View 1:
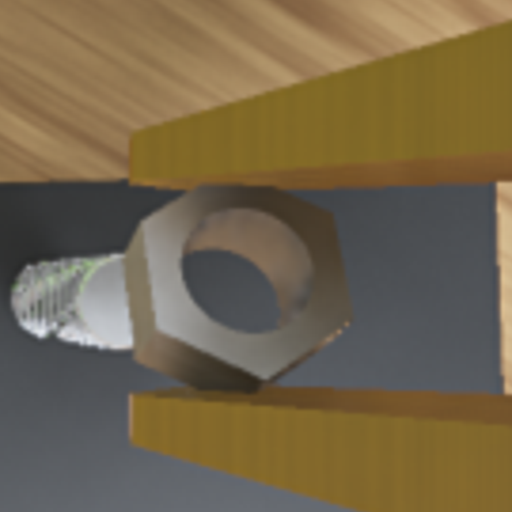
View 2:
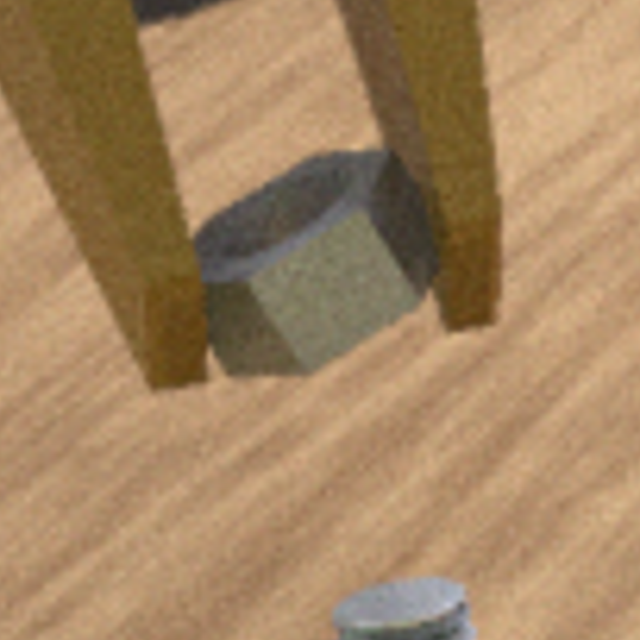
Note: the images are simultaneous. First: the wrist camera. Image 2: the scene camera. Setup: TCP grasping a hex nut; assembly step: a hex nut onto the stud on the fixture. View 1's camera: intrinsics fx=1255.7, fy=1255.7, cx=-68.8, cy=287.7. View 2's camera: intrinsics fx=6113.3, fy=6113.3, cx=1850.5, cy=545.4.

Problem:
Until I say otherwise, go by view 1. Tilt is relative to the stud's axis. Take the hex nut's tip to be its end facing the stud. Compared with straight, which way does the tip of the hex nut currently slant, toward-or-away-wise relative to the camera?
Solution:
Away from the camera
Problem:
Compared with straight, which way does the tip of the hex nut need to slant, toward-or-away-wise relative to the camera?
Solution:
Toward the camera
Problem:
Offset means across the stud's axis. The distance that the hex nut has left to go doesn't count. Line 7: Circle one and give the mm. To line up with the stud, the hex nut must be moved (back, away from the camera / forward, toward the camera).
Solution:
Forward, toward the camera, 2.4 mm
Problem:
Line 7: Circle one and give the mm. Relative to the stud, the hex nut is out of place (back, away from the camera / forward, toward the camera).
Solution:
Back, away from the camera, 2.4 mm
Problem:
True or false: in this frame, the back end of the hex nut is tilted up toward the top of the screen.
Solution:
True
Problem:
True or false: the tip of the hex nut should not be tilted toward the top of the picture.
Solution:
False
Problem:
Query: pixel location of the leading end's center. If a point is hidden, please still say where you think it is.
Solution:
[218, 306]
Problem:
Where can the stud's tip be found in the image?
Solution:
[124, 301]
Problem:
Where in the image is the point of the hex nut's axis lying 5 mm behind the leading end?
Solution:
[234, 285]
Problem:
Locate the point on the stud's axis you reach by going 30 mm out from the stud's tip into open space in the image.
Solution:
[229, 305]
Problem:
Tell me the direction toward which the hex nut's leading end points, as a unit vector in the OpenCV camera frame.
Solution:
[-0.06, 0.36, 0.93]
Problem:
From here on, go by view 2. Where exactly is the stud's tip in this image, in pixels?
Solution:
[398, 599]
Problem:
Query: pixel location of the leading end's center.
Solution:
[342, 312]
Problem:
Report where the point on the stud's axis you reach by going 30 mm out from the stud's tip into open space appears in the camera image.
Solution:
[323, 200]
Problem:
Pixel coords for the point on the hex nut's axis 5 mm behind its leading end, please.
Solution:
[306, 255]
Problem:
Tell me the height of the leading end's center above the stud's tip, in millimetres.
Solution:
21.2 mm
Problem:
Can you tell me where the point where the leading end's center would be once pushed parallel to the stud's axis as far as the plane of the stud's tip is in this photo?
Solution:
[395, 590]
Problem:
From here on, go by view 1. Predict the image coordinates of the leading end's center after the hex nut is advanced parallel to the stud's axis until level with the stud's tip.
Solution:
[146, 303]
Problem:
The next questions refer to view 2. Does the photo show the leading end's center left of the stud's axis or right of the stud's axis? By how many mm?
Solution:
left, 0.1 mm
